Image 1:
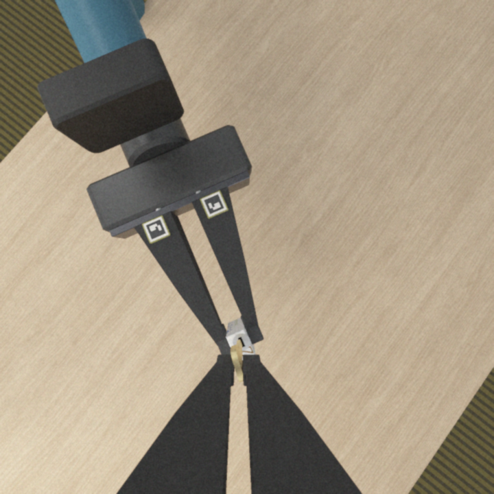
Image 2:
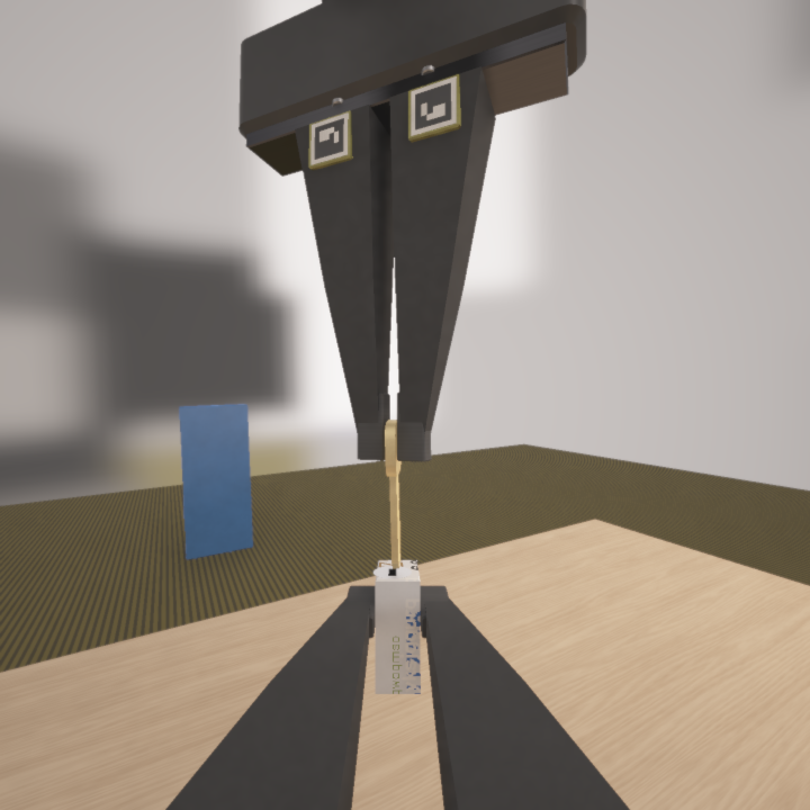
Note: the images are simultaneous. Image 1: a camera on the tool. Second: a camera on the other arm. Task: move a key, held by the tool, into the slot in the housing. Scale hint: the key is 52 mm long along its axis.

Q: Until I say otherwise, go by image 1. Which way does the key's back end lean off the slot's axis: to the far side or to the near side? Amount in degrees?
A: Near side, 7.5°
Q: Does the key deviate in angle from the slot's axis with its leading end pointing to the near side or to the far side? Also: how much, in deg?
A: Far side, 7.5°
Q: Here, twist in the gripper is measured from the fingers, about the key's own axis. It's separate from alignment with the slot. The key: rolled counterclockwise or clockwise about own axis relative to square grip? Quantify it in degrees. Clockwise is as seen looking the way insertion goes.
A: Counterclockwise, 17.6°
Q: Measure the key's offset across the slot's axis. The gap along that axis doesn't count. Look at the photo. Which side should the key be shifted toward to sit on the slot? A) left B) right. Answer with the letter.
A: B
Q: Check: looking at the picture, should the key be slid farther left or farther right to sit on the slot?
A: Farther right
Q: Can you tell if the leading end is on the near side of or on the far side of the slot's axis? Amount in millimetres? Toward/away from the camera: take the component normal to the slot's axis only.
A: Far side, 1 mm
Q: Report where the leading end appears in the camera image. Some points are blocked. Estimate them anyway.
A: [239, 343]
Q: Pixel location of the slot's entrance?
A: [241, 342]
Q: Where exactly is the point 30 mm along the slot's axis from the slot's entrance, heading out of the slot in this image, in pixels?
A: [242, 359]
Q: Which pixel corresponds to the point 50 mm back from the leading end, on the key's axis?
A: [237, 366]
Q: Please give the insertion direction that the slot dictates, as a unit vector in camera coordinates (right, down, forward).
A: [-0.02, -0.01, 1.00]
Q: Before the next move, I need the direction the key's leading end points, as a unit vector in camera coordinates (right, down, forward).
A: [0.01, 0.12, 0.99]
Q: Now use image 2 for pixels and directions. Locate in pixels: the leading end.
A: [396, 567]
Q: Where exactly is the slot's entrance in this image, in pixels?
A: [392, 572]
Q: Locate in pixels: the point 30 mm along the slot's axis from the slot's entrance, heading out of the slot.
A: [392, 485]
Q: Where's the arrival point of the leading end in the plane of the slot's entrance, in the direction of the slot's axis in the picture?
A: [396, 572]
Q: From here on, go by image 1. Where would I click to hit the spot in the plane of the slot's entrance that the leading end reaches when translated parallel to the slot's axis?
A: [239, 343]
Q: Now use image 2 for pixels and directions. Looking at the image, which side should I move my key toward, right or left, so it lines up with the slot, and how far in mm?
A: Left, 1 mm
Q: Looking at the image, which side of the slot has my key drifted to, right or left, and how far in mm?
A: Right, 1 mm
